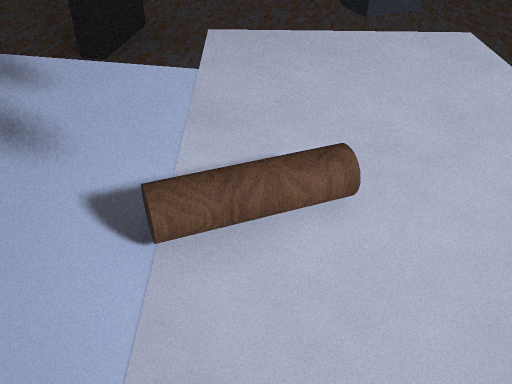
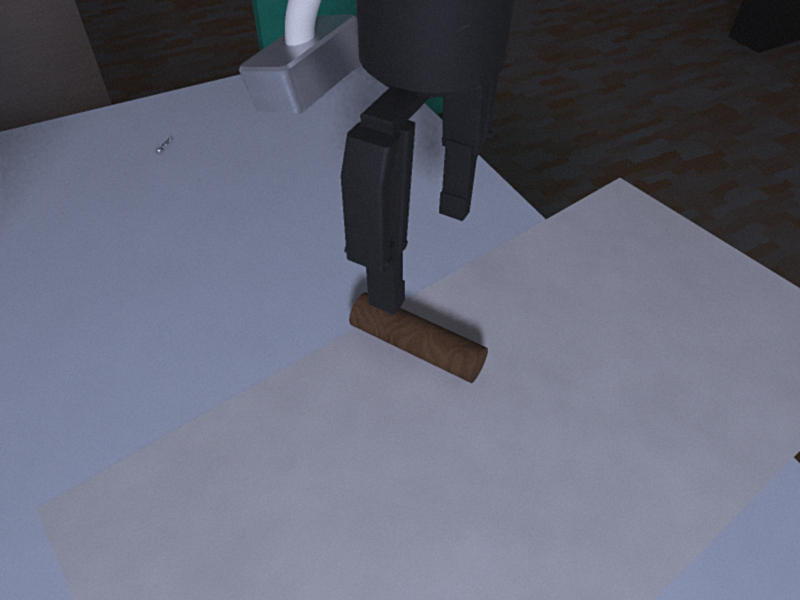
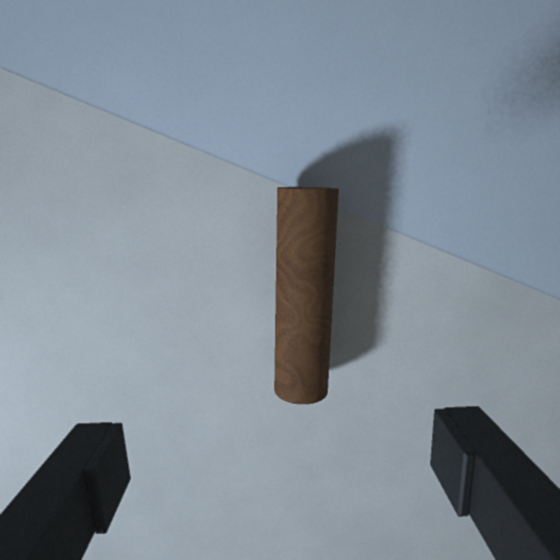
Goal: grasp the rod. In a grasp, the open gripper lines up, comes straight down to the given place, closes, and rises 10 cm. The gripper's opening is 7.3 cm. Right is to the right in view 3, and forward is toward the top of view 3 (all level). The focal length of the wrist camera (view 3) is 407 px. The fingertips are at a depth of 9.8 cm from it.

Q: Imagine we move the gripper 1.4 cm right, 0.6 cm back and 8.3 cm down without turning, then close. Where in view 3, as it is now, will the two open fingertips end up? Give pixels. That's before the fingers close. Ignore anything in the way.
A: (224, 336) and (389, 329)

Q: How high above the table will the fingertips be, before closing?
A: 2.2 cm

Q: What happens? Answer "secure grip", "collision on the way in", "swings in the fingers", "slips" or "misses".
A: slips
